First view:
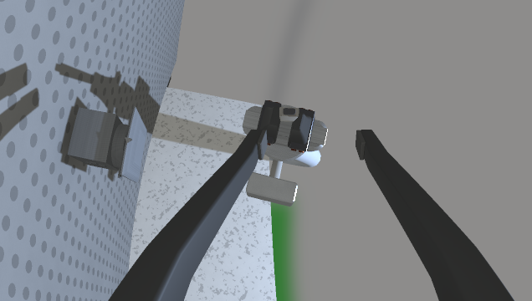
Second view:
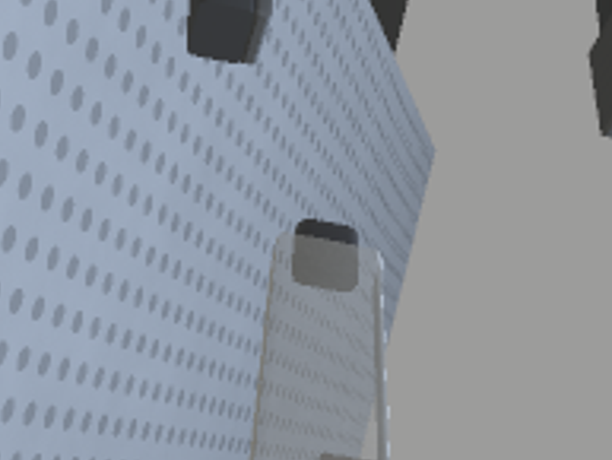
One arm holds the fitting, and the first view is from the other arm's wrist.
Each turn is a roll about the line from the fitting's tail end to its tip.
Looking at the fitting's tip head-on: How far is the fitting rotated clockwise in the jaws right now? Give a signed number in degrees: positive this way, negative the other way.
-10
